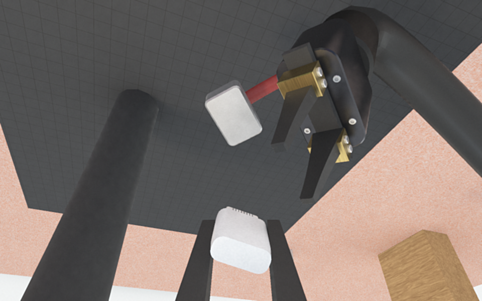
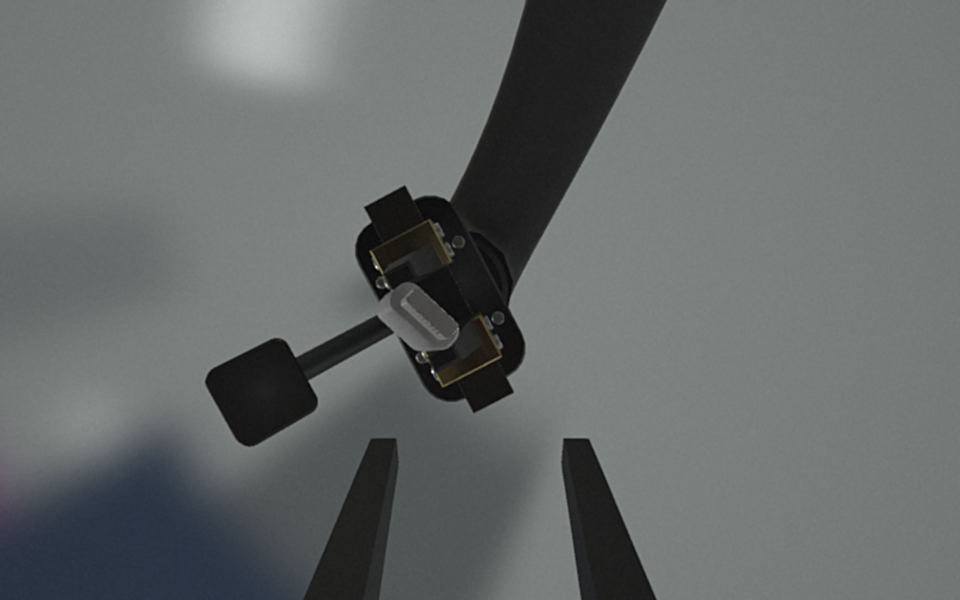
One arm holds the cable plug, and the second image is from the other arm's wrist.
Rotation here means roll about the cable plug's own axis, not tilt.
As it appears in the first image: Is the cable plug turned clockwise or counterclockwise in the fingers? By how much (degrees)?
clockwise, 19.5°
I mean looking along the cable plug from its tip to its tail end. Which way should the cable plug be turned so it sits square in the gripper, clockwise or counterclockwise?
clockwise
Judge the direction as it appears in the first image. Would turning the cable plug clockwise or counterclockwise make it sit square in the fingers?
counterclockwise
